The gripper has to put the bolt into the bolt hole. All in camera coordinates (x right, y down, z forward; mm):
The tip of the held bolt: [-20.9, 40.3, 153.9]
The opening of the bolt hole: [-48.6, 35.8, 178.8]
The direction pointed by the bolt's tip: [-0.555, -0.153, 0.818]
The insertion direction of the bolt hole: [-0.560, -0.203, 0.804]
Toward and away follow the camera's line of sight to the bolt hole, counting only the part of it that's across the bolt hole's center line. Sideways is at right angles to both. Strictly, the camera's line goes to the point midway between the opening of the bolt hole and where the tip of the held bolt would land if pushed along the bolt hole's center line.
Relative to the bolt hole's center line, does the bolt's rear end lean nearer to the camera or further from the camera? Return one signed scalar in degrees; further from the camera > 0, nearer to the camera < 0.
-2.6
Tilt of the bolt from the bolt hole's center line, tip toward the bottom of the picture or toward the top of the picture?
Down
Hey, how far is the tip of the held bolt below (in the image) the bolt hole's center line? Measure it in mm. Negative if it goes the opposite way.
-8.1
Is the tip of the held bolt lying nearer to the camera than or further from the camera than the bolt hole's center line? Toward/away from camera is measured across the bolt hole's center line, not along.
Further
